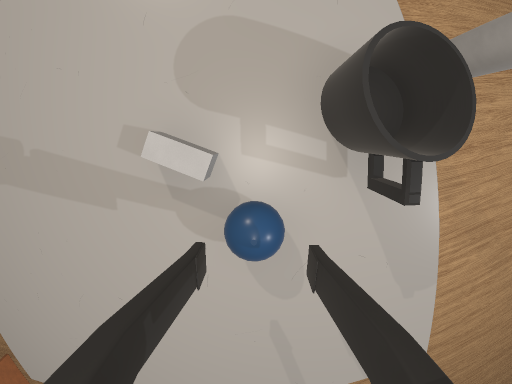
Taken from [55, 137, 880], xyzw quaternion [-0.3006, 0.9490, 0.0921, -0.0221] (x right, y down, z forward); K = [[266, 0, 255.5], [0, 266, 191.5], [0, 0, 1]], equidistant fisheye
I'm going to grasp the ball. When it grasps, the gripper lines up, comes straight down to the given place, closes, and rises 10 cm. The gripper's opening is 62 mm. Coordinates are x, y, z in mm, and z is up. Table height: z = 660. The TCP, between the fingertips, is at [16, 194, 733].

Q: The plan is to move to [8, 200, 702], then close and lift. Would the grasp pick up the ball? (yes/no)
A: no

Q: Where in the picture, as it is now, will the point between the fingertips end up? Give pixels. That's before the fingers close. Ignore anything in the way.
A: [261, 252]
